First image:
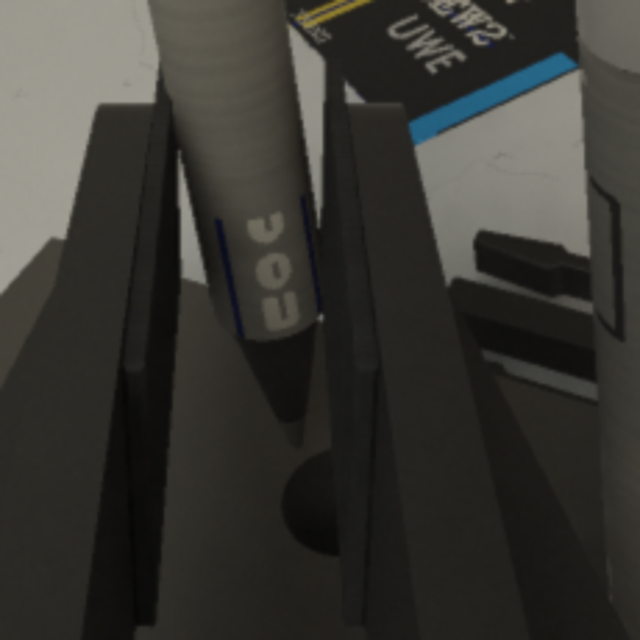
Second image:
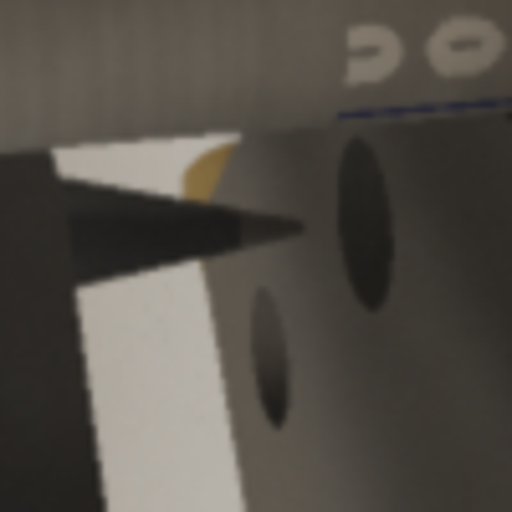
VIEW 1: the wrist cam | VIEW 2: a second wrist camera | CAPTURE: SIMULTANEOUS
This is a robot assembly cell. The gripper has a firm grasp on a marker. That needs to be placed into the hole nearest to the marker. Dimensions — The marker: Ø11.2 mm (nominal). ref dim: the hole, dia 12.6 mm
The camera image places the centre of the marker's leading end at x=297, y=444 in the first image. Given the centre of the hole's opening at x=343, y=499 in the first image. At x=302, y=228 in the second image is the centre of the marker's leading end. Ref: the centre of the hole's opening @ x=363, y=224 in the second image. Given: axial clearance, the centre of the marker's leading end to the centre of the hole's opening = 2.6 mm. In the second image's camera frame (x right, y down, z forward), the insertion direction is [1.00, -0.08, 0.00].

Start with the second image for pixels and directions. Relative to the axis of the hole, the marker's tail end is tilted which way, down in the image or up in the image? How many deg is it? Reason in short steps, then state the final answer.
Leading end at x=302, y=228
10 mm back along its center line: x=168, y=231
If it were straight, that would be at x=169, y=238
The difference has a component of 7.8 px up in the image
At about 13.33 px/mm, that's 7.8 / 13.33 = 0.6 mm
Its tail end leans asin(0.6 / 10) = 3° that way, so its leading end points down in the image
Answer: up, 3°
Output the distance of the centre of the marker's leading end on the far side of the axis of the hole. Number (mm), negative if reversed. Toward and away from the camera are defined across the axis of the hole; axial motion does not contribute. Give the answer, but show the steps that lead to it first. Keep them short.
The second image: leading end at x=302, y=228, hole at x=363, y=224
The first image: leading end at x=297, y=444, hole at x=343, y=499
Let g be the gap along the axis, d the offset away from the second image's camera, and s the offset downward in the second image
s ≈ -0.1 mm
In the second image it looks 4.4 mm out along the axis: 0.96 g + 0.29 d = 4.4
In the first image it looks -3.5 mm across the axis (right is positive): -0.54 d - 0.84 s = -3.5
Solving: g = 2.6 mm, d = 6.6 mm
Answer: 6.6
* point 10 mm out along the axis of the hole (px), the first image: x=329, y=433
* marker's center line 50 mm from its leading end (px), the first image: x=221, y=27
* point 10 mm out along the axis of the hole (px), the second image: x=224, y=235
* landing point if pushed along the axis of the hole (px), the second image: x=336, y=225
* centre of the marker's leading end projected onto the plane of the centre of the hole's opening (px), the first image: x=300, y=461
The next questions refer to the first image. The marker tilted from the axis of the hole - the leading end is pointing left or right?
left
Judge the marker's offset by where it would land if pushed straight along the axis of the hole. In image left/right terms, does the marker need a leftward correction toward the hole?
No
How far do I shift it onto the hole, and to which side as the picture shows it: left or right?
3.4 mm to the right
